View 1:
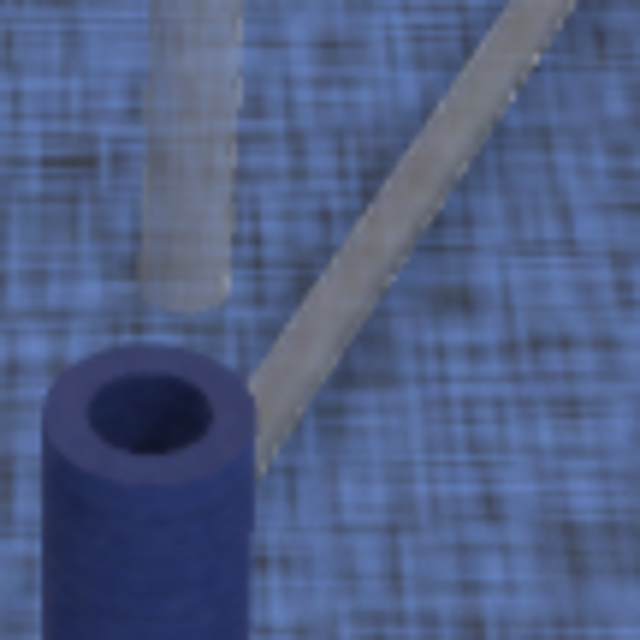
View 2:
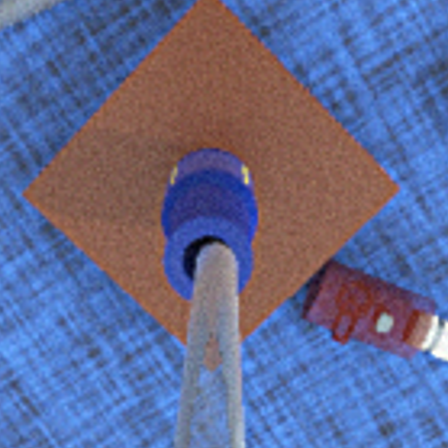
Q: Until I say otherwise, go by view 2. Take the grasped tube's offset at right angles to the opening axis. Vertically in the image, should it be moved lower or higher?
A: Lower
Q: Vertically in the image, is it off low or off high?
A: High
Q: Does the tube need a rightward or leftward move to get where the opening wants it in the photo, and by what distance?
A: Leftward, 1.4 mm
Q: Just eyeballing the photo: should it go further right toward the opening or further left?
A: It should go further left.
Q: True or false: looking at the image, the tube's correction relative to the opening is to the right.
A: False
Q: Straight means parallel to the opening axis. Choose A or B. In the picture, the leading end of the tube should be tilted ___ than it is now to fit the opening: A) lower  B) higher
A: B
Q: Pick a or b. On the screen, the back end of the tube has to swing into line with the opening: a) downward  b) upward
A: a
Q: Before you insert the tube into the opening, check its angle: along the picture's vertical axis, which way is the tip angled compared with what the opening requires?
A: Down
